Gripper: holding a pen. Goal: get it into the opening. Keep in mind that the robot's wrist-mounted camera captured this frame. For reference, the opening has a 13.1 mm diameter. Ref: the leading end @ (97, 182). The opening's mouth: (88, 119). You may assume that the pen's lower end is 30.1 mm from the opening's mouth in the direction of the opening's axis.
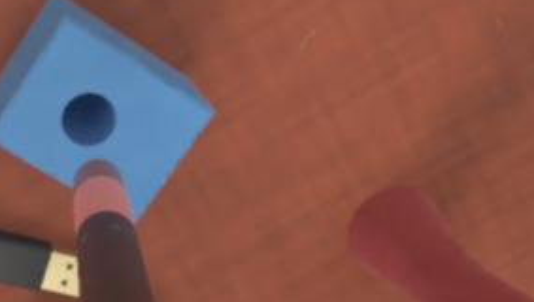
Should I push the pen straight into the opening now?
No. Tilt the pen's back end 3° right and 7° away from the camera, pivoting on its leading end. Shift the pen 2.9 mm right and 3.8 mm toward the camera. Then push it straight in.
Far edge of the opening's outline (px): (97, 144)
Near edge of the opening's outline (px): (79, 94)
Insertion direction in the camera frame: [-0.10, -0.41, 0.90]
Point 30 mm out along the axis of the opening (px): (104, 161)
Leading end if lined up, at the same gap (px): (105, 161)
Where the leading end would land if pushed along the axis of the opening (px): (82, 138)
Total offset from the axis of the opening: 4.8 mm
